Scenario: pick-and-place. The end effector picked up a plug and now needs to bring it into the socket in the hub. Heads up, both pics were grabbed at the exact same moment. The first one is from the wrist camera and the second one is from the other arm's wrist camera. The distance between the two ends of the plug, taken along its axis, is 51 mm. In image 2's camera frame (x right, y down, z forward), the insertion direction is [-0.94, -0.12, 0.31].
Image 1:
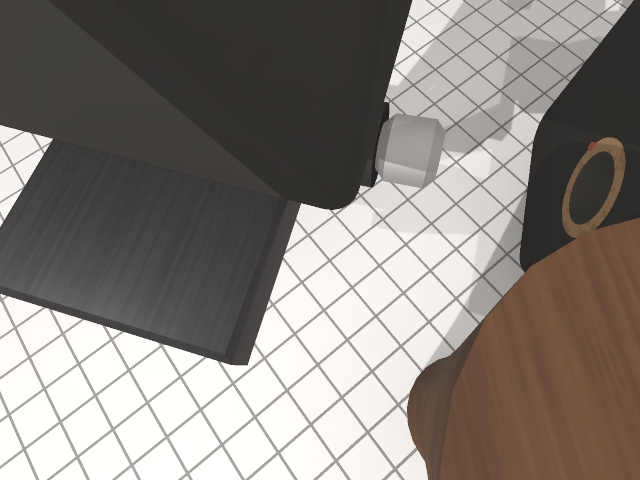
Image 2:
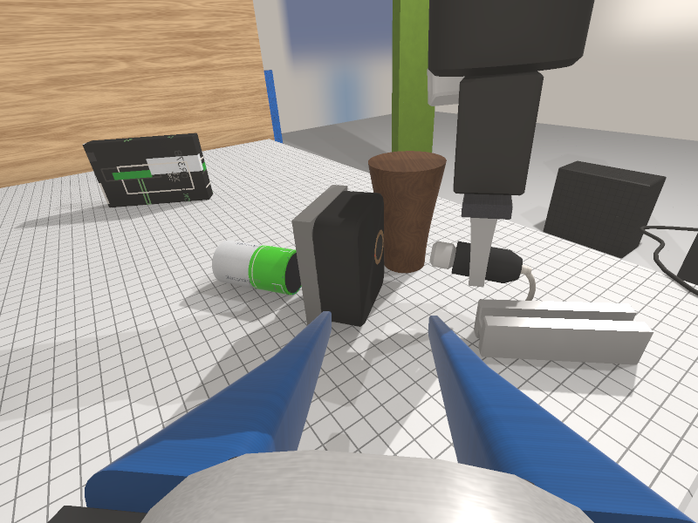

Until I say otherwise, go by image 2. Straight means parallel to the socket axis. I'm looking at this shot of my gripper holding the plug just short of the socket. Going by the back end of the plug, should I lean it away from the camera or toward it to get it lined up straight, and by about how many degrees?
Toward the camera, 3°

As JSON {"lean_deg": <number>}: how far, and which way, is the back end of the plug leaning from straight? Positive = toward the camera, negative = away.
{"lean_deg": -3}

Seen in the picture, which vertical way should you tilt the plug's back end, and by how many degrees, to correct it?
Up, 4°

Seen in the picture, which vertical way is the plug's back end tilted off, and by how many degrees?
Down, 4°

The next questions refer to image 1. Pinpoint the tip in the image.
(439, 156)

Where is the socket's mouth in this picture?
(589, 188)

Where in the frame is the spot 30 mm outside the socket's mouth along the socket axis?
(453, 159)

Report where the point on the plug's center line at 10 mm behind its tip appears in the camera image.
(397, 149)

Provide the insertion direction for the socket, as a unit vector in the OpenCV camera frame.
[0.96, 0.24, -0.13]

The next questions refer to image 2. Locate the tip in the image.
(431, 253)

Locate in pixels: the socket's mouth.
(379, 247)

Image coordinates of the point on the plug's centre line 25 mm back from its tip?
(473, 260)

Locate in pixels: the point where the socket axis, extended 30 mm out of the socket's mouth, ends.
(426, 252)

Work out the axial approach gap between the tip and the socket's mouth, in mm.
33.1

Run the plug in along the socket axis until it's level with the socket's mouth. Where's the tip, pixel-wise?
(379, 247)

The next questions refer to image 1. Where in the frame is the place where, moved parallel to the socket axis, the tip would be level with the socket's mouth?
(589, 188)

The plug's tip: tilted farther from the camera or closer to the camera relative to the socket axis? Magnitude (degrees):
4° closer
